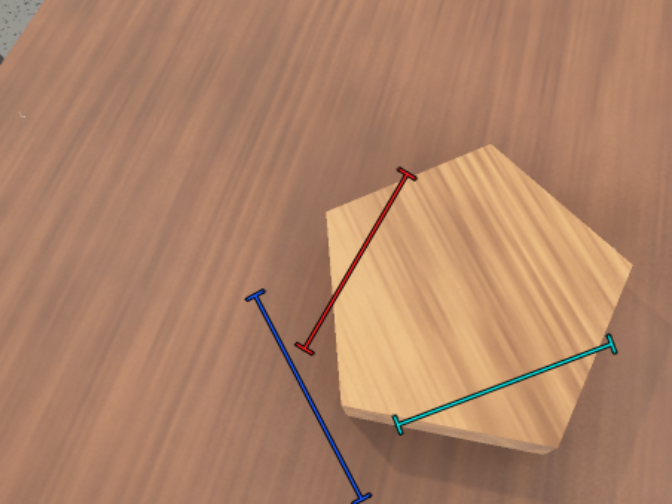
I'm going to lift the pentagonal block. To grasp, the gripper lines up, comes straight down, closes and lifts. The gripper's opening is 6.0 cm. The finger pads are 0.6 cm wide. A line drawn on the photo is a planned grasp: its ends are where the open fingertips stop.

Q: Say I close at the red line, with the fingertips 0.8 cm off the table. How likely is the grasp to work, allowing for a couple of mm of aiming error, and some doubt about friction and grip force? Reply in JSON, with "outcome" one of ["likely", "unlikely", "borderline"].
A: {"outcome": "unlikely"}
